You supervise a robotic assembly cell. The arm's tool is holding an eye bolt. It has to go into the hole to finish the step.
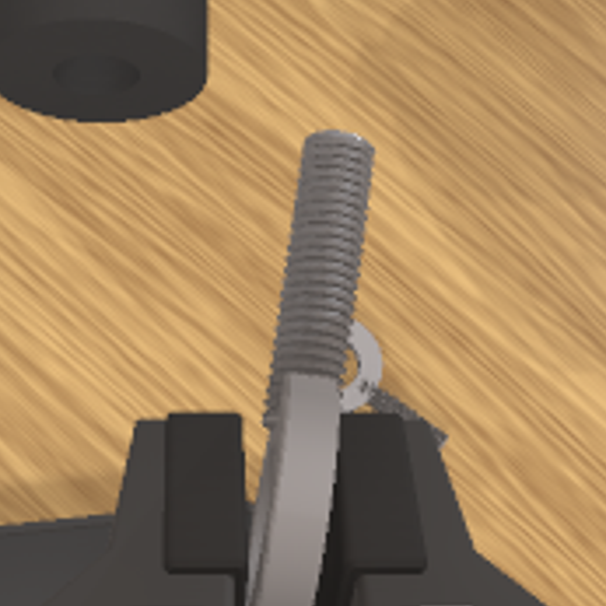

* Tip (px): (339, 145)
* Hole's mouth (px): (96, 75)
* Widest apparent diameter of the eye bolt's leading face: 71 px
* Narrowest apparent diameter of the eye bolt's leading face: 31 px
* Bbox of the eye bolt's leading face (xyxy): [303, 129, 374, 161]
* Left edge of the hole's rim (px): (53, 76)
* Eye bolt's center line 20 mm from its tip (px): (314, 321)
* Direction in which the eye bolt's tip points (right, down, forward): [0.16, -0.97, 0.18]
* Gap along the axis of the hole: 1 mm
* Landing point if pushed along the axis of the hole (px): (339, 139)
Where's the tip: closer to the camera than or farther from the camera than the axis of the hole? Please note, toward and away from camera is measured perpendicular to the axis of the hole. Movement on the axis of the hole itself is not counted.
Farther
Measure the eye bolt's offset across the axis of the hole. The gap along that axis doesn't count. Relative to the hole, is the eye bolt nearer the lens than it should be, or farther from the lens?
Farther
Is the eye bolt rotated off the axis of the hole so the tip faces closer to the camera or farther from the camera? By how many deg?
1° farther
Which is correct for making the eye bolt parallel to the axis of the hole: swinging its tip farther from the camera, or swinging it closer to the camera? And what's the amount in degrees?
1° closer
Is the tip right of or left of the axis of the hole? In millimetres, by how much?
24 mm right
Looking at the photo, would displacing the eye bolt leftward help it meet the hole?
Yes
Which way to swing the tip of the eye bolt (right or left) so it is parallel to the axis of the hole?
Left
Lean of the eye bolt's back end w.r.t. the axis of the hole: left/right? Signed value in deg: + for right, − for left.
-9
